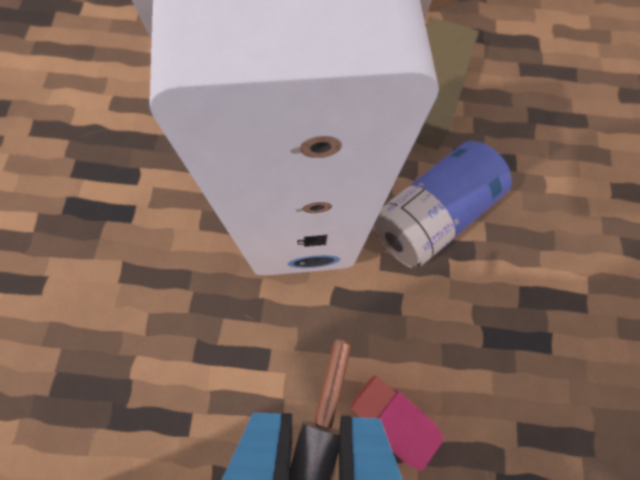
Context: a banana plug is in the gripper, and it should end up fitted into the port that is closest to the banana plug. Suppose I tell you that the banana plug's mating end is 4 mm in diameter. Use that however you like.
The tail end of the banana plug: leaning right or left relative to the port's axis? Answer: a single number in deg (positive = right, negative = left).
-21

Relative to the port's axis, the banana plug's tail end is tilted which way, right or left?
Left

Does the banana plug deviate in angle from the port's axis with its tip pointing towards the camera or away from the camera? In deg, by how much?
2° away

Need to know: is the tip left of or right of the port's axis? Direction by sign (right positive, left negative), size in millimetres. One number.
3

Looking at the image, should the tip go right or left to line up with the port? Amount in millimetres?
3 mm left

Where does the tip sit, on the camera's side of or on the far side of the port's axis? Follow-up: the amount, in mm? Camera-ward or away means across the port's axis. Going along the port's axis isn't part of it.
9 mm to the camera's side

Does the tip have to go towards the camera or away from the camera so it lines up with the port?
Away
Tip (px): (343, 341)
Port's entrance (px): (317, 207)
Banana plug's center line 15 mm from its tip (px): (326, 412)
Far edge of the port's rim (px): (317, 210)
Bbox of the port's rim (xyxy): [309, 204, 325, 210]
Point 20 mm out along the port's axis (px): (324, 280)
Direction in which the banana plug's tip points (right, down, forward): [0.26, -0.92, 0.29]
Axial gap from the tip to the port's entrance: 35 mm
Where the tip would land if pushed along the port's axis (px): (327, 192)
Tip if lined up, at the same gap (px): (330, 343)
